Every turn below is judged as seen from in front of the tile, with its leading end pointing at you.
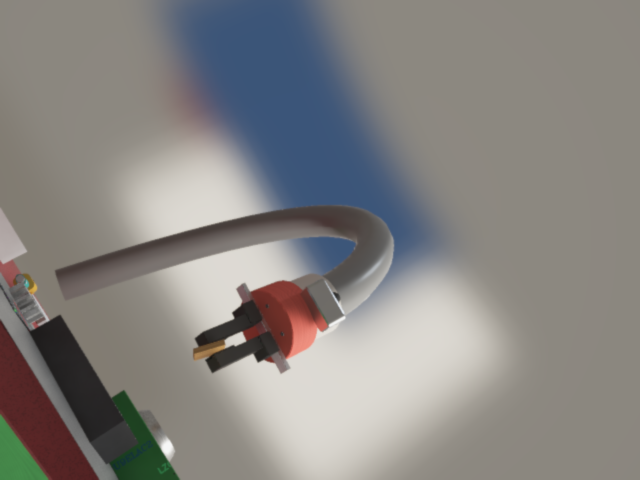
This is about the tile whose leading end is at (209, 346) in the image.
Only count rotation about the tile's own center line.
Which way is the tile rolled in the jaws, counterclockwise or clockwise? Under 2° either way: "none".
Clockwise

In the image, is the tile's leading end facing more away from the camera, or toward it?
Toward
